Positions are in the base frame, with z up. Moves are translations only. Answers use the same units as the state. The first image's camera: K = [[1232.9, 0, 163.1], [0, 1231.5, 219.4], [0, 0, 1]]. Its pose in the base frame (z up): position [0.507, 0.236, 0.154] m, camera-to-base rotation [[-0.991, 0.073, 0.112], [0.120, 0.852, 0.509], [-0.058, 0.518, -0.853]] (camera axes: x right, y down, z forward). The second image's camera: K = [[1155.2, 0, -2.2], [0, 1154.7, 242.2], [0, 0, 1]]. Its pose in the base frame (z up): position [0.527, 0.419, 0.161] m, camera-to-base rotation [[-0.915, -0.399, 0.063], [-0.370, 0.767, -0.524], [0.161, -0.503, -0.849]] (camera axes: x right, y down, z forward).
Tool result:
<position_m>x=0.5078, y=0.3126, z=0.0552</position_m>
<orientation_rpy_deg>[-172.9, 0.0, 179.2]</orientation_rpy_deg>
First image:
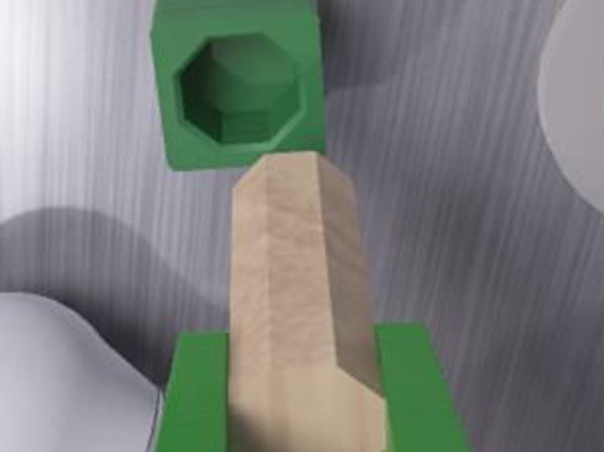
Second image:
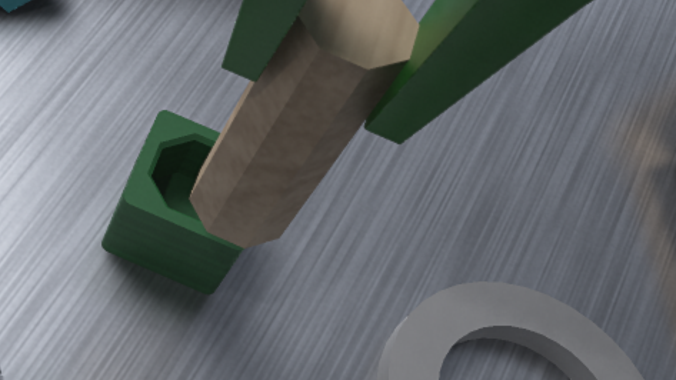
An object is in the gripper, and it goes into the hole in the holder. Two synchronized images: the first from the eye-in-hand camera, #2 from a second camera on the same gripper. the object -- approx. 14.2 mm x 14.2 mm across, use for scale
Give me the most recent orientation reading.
[-172.9, 0.0, 179.2]
